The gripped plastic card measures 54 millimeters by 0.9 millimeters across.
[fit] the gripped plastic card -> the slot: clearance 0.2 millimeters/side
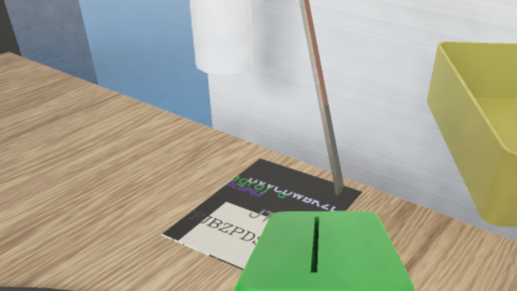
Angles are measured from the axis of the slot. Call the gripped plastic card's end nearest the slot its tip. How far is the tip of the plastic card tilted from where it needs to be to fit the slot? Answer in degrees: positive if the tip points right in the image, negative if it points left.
+11°

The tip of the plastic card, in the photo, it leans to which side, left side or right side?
right

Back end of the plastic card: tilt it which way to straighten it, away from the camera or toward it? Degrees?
Toward the camera, 10°

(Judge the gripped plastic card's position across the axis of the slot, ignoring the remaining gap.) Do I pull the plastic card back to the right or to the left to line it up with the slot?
left
